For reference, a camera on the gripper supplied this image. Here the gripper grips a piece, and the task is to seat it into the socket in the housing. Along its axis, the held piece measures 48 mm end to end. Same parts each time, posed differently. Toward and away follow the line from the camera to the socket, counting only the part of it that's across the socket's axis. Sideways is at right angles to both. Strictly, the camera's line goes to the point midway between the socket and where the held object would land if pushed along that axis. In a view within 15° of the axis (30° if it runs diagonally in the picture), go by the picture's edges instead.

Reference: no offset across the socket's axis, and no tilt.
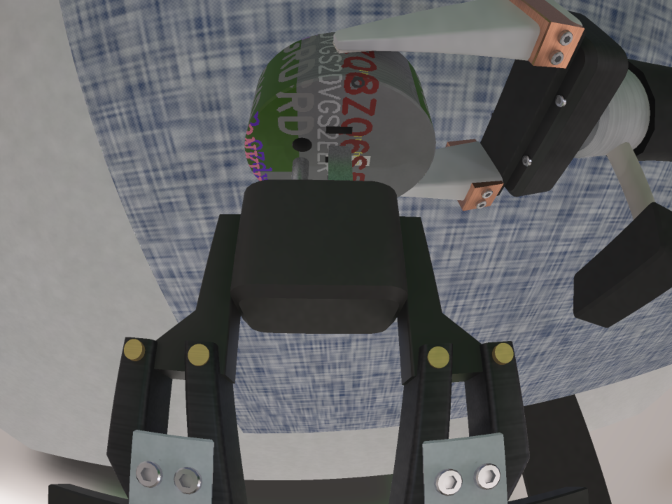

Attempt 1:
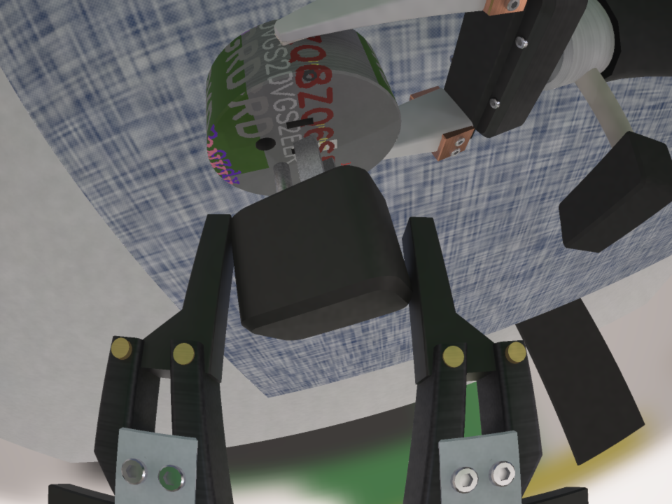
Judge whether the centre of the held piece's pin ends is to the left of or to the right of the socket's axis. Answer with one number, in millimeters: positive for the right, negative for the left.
+2.8

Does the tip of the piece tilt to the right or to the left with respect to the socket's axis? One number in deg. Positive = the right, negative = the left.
0

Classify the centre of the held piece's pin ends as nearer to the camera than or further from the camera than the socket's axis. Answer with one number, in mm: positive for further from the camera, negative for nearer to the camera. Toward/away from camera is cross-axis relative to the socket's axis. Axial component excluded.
+0.7

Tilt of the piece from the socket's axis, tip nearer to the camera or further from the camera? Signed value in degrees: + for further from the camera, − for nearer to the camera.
+3
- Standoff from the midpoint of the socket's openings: 6.9 mm

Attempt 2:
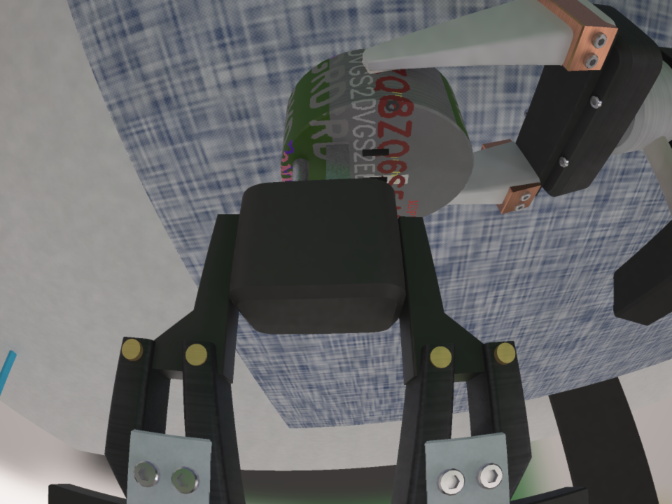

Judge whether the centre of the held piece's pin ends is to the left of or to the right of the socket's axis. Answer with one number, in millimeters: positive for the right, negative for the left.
-11.0

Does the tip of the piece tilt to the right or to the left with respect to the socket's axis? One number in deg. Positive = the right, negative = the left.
0

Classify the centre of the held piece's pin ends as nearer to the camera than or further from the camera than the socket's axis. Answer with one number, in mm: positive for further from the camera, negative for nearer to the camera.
-3.4

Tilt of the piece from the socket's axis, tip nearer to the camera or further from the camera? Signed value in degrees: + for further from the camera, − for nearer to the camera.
+2
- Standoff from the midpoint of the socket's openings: 0.4 mm

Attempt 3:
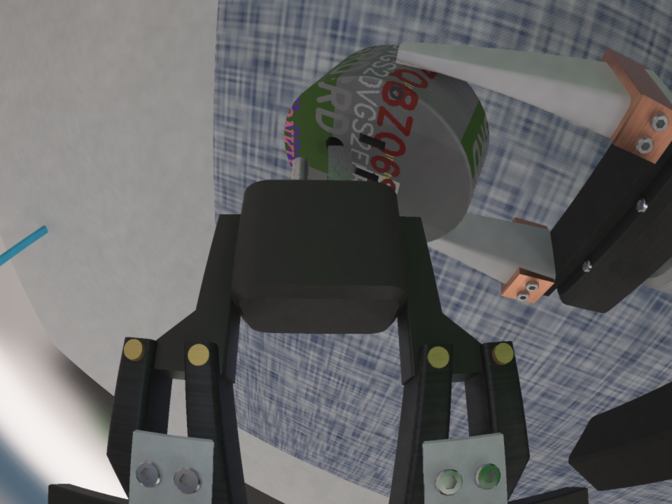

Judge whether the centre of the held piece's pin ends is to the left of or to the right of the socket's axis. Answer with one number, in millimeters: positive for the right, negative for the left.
-5.4

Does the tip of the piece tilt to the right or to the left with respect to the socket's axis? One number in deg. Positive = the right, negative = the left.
-28

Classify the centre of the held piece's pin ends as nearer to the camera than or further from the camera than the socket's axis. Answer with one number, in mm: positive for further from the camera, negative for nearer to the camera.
+6.7
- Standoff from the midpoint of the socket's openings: 4.7 mm

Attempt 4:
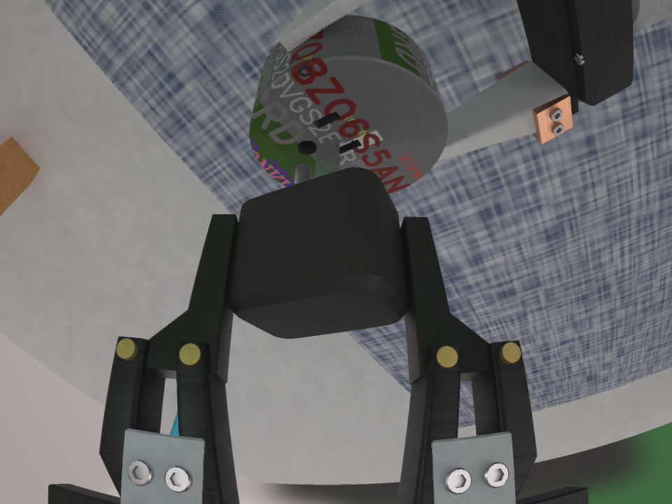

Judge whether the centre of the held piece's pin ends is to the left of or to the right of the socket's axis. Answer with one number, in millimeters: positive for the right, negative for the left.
-0.6

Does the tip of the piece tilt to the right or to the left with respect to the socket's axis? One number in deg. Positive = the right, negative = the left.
0

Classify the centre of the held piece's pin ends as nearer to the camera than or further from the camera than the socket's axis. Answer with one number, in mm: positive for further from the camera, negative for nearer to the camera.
+2.2

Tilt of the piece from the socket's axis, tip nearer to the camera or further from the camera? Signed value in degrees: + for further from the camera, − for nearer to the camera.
0
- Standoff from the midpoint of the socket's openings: 6.9 mm

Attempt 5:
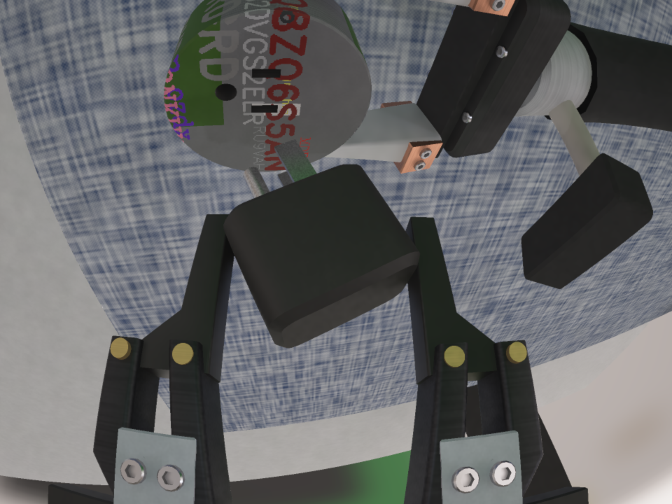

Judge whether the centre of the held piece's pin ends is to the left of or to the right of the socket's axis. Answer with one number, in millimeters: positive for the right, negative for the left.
+6.1

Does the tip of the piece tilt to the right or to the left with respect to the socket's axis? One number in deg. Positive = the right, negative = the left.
-20

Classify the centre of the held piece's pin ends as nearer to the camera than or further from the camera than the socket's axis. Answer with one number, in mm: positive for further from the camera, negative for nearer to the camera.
+16.2

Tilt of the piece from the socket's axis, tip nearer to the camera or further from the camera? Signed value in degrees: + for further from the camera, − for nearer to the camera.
-1
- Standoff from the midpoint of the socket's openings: 13.4 mm

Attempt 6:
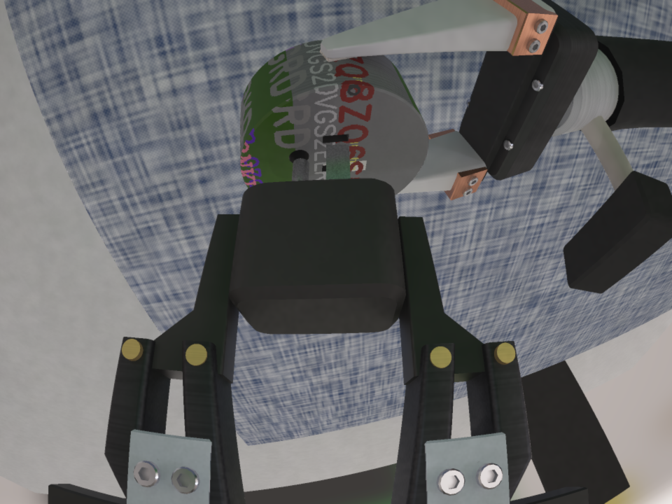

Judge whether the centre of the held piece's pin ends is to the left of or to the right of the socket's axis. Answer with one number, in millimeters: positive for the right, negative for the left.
+0.4

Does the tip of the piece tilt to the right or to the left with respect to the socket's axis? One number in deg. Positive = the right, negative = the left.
+9

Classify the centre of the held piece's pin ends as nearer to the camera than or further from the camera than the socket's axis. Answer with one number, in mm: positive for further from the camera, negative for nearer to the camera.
-1.7

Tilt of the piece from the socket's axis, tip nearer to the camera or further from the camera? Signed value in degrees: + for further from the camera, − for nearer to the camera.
+1
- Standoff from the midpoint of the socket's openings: 4.6 mm

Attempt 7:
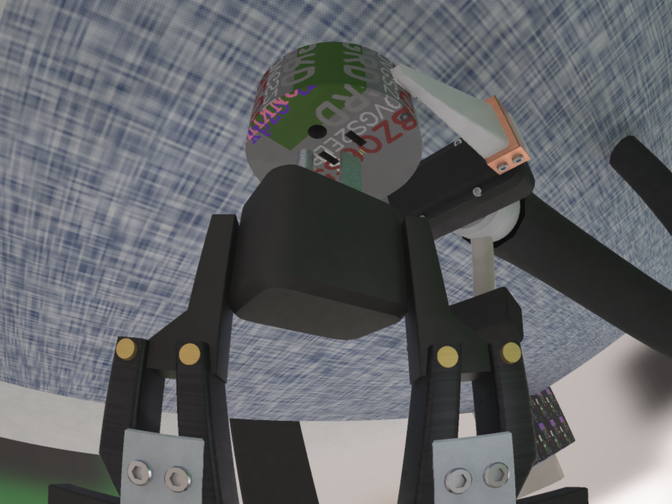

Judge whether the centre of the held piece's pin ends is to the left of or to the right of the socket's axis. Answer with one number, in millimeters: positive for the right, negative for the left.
-2.2

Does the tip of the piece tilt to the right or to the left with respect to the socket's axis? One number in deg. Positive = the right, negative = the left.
+1

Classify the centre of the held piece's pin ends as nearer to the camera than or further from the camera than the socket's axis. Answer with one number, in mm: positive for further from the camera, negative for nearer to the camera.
-4.7

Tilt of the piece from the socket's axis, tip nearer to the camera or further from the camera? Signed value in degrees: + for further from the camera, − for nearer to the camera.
-1
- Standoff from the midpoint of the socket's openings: 13.6 mm
